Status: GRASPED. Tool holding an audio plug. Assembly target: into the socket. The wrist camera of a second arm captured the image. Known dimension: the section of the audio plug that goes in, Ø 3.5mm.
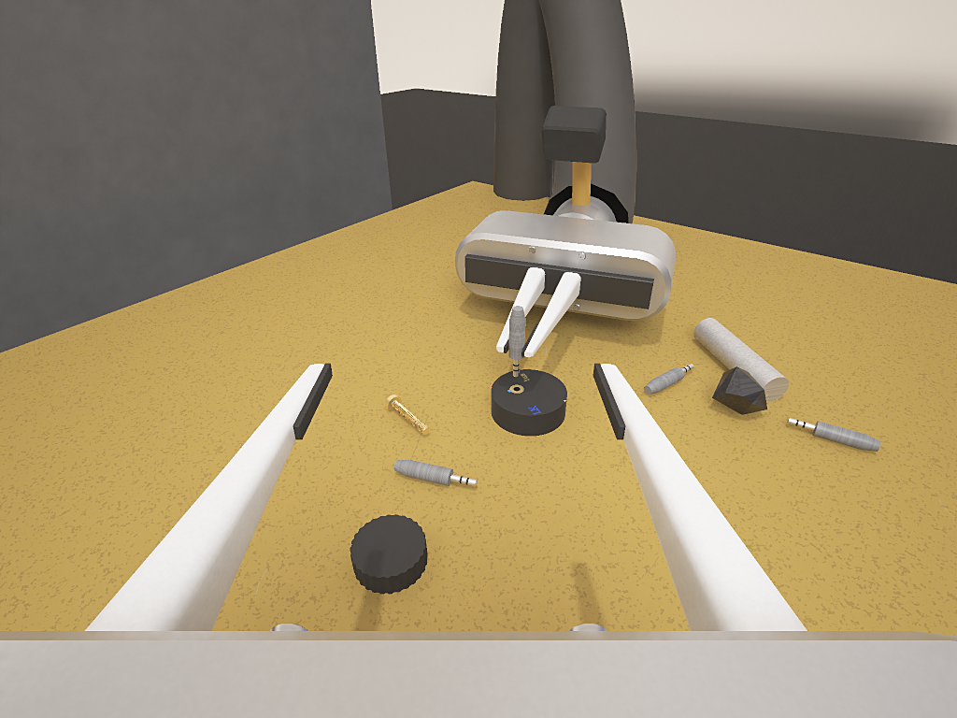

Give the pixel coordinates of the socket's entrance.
(516, 389)
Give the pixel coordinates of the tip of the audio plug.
(515, 375)
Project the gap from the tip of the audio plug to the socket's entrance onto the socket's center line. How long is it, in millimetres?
10.3 mm
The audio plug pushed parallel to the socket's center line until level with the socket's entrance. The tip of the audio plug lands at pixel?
(515, 390)
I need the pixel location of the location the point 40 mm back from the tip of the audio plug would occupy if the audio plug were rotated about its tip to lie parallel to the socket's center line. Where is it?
(517, 315)
